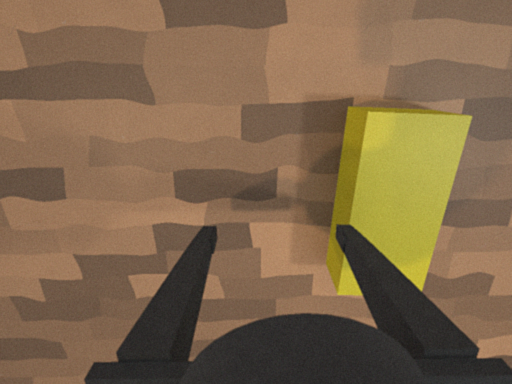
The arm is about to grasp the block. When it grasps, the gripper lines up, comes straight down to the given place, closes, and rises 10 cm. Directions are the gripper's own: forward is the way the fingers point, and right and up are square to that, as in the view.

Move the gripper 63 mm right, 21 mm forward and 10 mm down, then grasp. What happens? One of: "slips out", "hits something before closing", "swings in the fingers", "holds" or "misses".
holds
